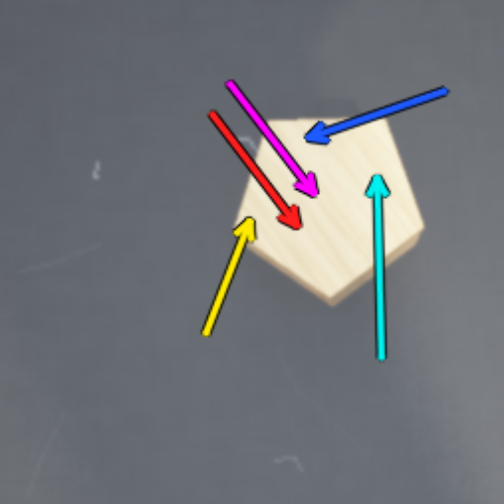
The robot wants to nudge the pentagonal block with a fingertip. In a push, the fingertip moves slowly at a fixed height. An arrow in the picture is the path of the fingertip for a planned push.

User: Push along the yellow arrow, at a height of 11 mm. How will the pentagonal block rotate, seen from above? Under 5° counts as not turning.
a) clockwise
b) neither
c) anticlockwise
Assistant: a
